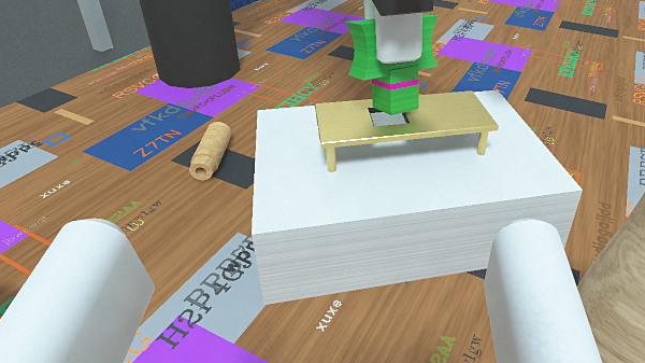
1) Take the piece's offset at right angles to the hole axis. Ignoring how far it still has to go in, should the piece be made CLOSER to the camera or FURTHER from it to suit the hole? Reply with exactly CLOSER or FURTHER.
CLOSER
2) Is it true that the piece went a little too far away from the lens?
Yes
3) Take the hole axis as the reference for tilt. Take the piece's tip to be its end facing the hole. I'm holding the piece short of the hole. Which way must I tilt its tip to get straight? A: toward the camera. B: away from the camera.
B
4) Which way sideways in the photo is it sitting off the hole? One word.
right
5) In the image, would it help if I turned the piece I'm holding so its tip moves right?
No
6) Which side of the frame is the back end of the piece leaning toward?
Left
